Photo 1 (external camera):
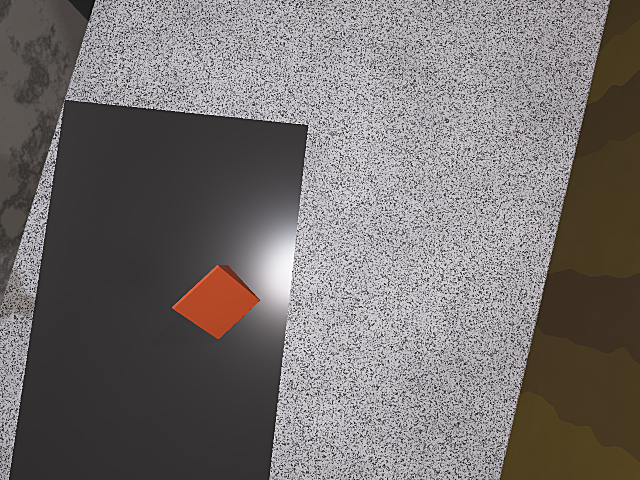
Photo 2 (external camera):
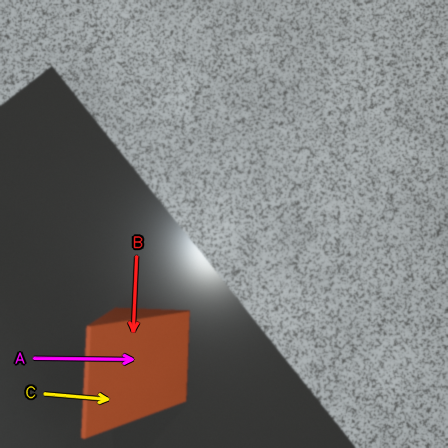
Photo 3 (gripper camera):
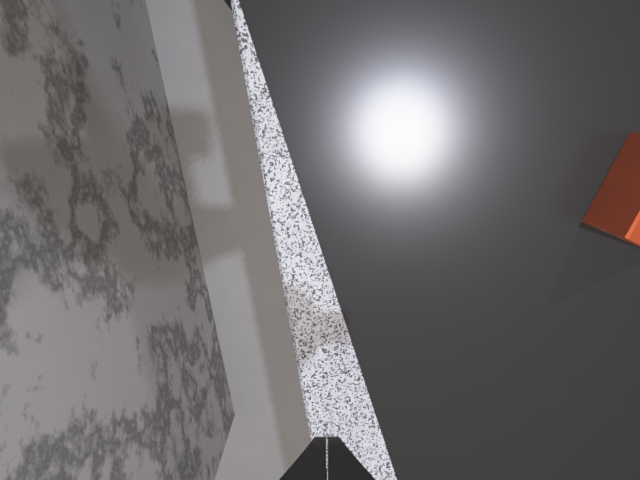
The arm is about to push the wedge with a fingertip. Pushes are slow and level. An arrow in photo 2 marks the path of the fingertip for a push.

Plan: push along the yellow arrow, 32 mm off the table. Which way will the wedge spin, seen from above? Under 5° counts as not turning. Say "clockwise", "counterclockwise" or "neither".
counterclockwise
